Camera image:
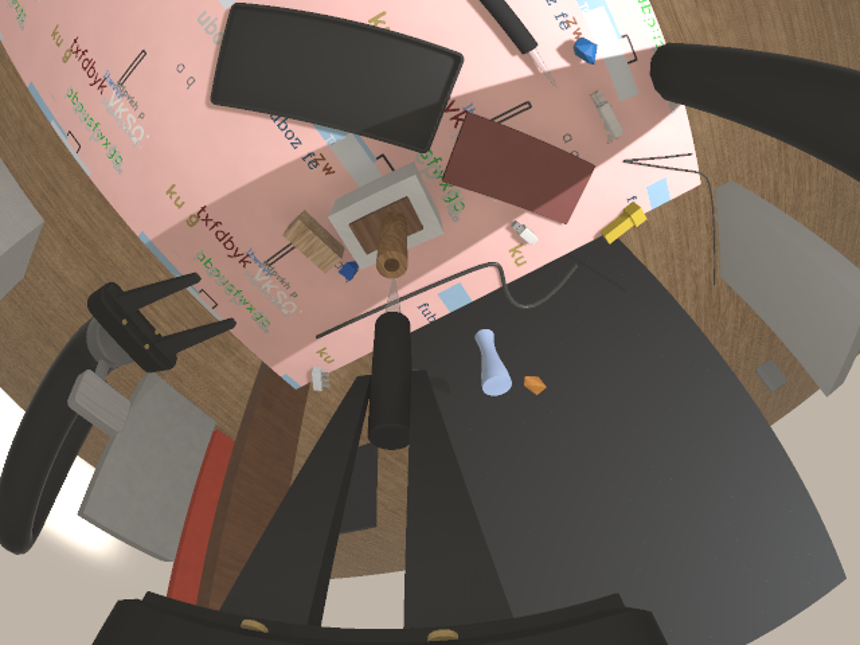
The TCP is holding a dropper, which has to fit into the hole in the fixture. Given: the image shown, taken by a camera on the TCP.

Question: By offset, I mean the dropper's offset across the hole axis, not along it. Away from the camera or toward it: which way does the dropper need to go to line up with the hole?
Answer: away

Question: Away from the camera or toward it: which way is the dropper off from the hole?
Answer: toward

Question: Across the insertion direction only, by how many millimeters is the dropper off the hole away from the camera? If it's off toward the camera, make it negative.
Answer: -11.3 mm

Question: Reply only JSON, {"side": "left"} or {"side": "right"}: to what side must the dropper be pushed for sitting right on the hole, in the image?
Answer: {"side": "left"}
